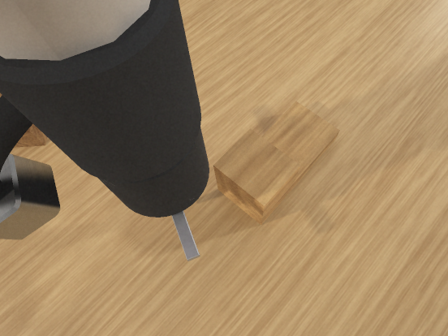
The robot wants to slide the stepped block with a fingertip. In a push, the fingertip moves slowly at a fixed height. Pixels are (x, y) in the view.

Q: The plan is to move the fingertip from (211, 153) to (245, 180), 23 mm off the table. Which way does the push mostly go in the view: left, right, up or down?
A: right

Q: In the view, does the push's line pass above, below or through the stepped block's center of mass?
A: Below it

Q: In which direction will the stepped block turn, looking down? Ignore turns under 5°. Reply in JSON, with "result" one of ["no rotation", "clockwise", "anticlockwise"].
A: {"result": "anticlockwise"}
